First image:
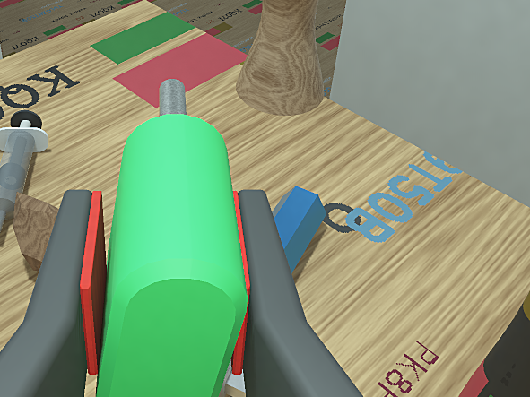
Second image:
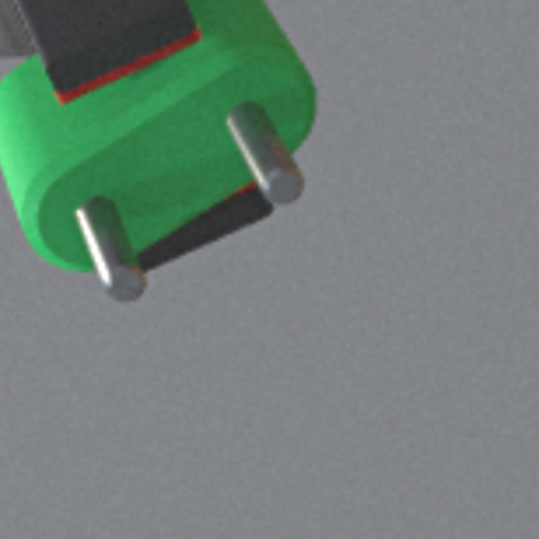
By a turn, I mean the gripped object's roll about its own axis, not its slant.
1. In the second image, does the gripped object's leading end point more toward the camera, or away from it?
toward
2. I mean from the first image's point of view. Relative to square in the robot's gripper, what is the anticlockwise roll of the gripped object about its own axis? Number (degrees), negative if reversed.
-8.8
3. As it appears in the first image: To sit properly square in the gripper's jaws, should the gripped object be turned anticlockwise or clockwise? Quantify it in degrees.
8.8° anticlockwise
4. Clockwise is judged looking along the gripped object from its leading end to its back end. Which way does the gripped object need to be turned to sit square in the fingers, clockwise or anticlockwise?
clockwise
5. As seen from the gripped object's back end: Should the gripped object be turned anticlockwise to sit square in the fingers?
yes
